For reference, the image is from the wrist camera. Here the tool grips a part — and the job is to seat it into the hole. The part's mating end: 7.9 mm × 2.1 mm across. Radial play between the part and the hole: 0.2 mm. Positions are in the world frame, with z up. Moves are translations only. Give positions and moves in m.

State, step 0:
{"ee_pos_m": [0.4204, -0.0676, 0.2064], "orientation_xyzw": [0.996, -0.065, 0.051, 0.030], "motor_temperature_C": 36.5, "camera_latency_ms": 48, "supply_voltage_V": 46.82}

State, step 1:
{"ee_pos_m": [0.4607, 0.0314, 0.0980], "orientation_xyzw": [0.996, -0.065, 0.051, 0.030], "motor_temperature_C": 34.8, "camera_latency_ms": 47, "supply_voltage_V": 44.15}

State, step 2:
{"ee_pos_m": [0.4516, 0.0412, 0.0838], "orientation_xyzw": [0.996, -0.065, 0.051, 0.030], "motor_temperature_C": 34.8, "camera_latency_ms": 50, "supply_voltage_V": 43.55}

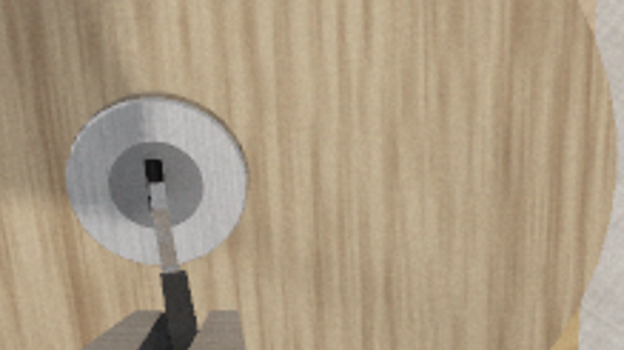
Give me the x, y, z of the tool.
[0.4516, 0.0412, 0.0838]

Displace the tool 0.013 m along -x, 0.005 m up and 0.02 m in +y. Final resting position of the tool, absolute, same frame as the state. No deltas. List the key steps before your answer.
Now at [0.4516, 0.0412, 0.0838]
Move by [-0.0130, 0.0200, 0.0050]
x: 0.4516 - 0.0130 = 0.4386
y: 0.0412 + 0.0200 = 0.0612
z: 0.0838 + 0.0050 = 0.0888
Final answer: [0.4386, 0.0612, 0.0888]
